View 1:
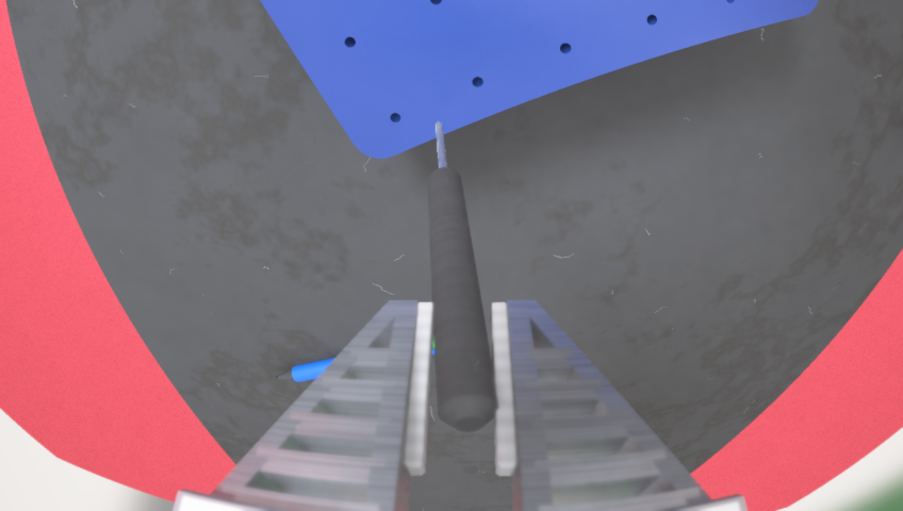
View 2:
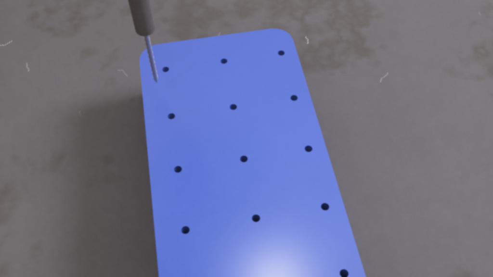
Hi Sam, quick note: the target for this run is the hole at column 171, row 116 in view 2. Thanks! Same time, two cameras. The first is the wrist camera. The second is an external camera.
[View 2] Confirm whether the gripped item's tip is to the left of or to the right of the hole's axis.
left
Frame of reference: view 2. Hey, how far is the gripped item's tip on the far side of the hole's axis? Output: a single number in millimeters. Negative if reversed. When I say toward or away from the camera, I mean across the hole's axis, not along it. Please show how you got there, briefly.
View 2: leading end at (156, 82), hole at (171, 116)
View 1: leading end at (438, 121), hole at (477, 81)
Let g be the gap along the axis, d the offset away from view 2's camera, and s the offset to the right in view 2
s ≈ -3.0 mm
In view 2 it looks 16.0 mm out along the axis: 0.6 g + 0.8 d + 0.01 s = 16.0
In view 1 it looks -12.1 mm across the axis (right is positive): -0.91 d - 0.42 s = -12.1
Solving: g = 7.1 mm, d = 14.7 mm
Answer: 14.7
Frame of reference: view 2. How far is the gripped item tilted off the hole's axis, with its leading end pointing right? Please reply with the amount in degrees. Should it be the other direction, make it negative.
-1
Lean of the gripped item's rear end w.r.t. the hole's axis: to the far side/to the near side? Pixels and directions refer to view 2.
near side
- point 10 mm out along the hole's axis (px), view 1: (478, 93)
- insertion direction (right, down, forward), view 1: [0.02, -0.66, 0.75]
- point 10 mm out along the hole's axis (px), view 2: (168, 102)
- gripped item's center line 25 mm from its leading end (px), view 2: (149, 48)
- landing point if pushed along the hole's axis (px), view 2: (158, 92)
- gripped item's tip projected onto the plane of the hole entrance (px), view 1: (439, 112)
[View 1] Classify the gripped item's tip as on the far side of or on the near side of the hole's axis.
far side
